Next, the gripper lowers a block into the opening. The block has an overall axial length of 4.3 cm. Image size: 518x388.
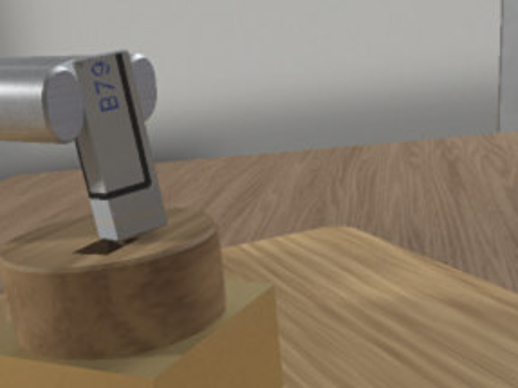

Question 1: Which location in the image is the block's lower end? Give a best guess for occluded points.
[134, 232]

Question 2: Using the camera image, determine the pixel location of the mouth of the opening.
[107, 245]

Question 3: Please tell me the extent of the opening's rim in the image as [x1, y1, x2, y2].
[70, 236, 143, 255]

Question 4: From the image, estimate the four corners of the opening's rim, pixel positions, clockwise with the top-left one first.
[70, 253], [107, 236], [143, 237], [107, 255]

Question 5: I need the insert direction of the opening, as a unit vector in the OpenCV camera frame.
[0.13, 0.92, 0.37]

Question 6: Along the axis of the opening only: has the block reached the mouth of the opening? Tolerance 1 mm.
yes

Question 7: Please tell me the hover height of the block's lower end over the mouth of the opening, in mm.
1

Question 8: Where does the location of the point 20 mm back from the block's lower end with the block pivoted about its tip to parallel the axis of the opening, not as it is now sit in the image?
[121, 153]

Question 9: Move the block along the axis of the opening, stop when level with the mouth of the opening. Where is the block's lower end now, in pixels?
[134, 236]

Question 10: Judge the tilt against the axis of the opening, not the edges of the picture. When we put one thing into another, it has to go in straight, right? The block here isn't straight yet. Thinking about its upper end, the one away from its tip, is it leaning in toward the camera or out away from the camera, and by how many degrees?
Out away from the camera, 4 degrees.

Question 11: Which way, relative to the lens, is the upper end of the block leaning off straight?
Away from the lens

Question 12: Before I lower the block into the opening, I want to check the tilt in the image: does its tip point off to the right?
Yes

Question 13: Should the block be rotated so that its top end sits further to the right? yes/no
yes

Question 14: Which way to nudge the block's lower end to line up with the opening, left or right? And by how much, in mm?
7 mm left

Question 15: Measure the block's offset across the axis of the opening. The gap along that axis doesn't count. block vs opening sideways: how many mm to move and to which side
7 mm, left

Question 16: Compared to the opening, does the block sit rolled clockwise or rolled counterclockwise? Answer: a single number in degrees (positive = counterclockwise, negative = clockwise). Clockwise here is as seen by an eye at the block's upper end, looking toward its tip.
-26

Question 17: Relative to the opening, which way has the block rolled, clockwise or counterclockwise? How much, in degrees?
26° clockwise

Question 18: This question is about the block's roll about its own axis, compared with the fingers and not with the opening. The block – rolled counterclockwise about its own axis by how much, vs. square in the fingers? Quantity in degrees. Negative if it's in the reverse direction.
-26

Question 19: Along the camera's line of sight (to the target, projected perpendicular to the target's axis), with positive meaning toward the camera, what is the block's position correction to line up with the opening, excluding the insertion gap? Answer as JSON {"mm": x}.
{"mm": 5}

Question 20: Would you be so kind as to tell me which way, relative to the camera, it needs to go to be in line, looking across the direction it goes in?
Toward the camera
